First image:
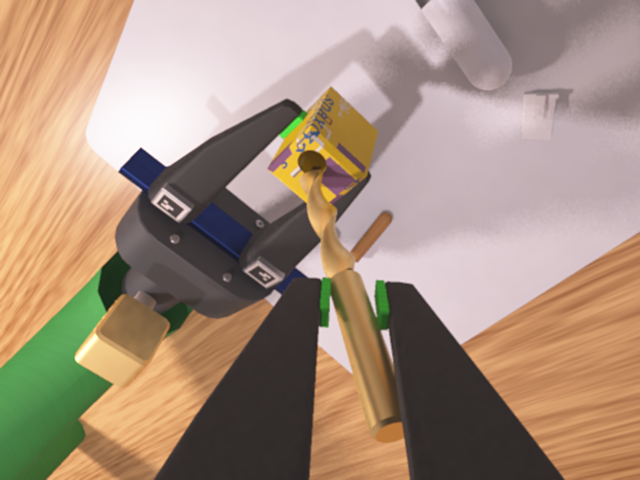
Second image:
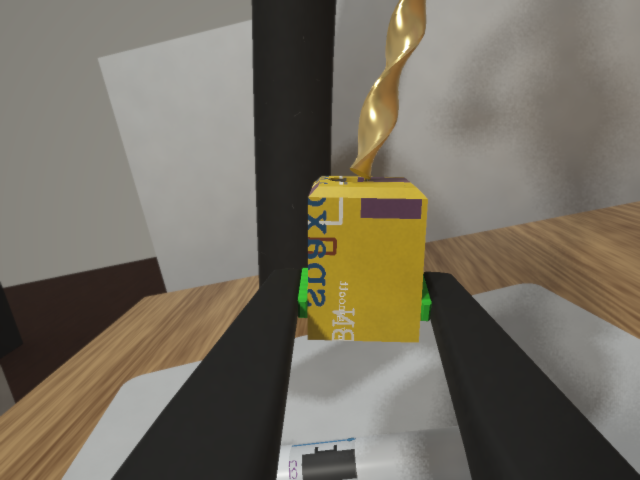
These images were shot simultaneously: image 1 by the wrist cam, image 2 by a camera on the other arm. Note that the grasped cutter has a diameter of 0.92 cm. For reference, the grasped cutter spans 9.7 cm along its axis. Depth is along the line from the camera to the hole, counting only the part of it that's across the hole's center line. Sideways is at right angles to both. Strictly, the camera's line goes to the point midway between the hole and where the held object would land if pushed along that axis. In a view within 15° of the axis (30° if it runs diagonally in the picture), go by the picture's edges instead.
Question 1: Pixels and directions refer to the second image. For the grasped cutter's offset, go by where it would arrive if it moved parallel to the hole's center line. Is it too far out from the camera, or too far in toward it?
Too far in toward the camera, 3.1 mm.

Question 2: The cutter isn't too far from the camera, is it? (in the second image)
No, it isn't.

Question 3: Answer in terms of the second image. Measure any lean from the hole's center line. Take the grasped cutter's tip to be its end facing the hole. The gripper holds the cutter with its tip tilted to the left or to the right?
The tip is tilted to the left.

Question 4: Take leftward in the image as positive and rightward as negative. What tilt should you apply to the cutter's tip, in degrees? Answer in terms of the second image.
-16.0°

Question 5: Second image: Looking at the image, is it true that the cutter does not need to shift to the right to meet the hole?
Yes

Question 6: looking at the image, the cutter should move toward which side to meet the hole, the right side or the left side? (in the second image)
the left side
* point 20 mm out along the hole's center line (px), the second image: x=350, y=97
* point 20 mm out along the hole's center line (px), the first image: x=297, y=195
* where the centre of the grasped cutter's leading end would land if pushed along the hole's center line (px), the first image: x=312, y=173
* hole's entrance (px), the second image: x=348, y=179
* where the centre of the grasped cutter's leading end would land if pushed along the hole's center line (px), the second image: x=360, y=181
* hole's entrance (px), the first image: x=312, y=163
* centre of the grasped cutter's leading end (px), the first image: x=310, y=176
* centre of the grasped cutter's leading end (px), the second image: x=360, y=173

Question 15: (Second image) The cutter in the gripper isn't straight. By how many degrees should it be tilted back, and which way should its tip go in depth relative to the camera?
16.5°, tip away from the camera

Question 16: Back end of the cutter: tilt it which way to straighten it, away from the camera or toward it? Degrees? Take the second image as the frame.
Toward the camera, 16.5°

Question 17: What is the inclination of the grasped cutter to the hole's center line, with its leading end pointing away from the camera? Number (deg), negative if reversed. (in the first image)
9.1

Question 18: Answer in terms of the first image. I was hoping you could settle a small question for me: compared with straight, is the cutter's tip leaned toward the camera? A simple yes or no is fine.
No
